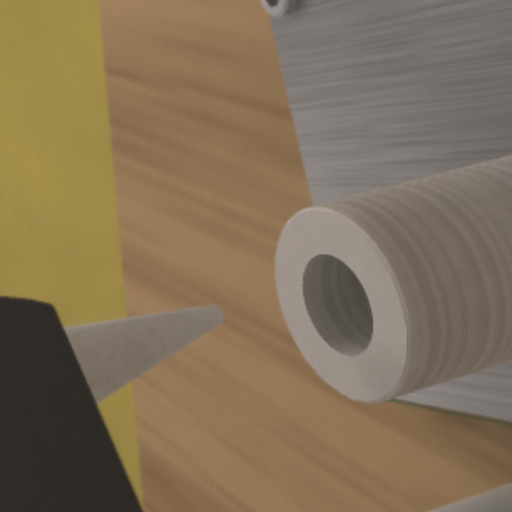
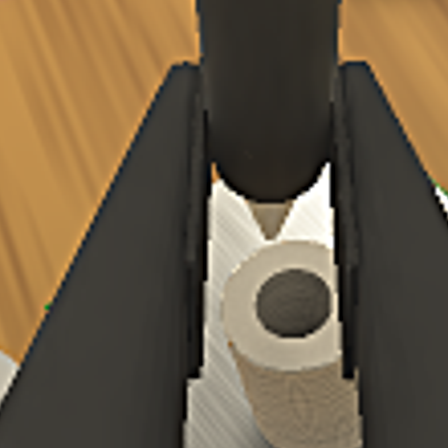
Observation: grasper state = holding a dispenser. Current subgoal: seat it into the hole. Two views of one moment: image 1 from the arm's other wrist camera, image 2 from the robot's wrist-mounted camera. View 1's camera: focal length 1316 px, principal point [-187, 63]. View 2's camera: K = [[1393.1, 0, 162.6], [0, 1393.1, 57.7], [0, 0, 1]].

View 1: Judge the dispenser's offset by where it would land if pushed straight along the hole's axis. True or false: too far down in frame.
False
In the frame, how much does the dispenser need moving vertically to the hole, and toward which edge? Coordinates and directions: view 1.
3 mm, toward the bottom edge
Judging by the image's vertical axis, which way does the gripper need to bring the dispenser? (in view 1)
Down
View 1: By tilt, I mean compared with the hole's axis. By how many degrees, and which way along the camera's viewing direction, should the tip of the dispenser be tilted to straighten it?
13° toward the camera
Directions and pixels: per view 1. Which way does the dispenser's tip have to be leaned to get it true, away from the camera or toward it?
Toward
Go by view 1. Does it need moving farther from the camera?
No.
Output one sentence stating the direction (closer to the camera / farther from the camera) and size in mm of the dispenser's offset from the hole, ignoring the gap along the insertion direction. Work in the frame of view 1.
The dispenser is 4 mm farther from the camera.
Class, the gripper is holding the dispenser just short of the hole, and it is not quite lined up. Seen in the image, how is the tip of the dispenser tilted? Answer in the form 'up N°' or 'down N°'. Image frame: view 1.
up 4°
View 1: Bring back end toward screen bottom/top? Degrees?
Toward screen top, 4°
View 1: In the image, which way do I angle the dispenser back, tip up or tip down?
Tip down
